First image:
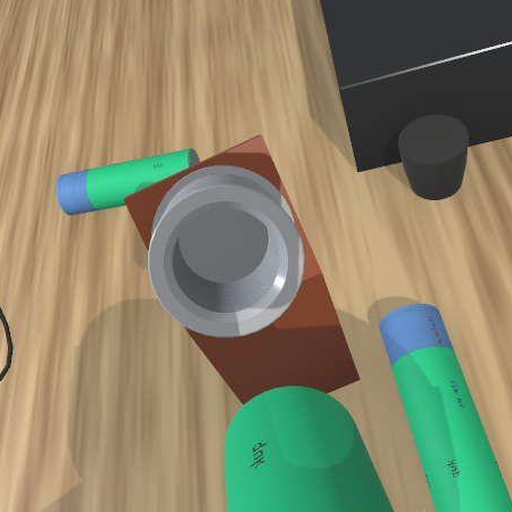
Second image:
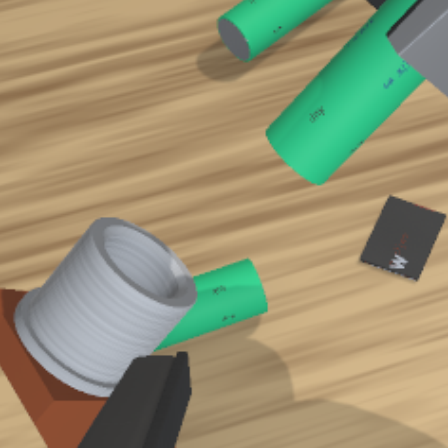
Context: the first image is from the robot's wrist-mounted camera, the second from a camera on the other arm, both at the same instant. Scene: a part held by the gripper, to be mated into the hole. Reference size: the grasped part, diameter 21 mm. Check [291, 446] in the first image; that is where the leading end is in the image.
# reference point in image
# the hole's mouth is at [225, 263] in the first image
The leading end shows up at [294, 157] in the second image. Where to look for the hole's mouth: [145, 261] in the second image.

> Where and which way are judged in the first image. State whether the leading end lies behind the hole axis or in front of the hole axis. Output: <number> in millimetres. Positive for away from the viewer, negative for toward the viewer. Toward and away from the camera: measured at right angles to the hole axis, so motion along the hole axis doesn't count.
21.0
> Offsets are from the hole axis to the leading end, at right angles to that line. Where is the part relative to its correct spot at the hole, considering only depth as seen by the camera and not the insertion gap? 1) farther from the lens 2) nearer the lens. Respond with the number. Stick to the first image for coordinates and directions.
1
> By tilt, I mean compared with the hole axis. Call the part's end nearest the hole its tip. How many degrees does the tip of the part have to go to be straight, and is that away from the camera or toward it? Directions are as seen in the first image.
4°, away from the camera
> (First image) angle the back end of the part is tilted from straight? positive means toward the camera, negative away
-4°
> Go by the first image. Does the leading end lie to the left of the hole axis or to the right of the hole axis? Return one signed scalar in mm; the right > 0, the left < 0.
5.6
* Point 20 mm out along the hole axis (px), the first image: [227, 286]
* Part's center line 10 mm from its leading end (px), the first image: [300, 486]
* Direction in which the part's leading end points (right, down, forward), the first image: [0.01, -0.24, 0.97]
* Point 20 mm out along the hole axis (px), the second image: [189, 209]
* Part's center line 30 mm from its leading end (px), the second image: [370, 77]
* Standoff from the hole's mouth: 43.7 mm
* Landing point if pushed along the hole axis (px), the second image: [198, 268]
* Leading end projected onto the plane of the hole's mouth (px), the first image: [267, 349]
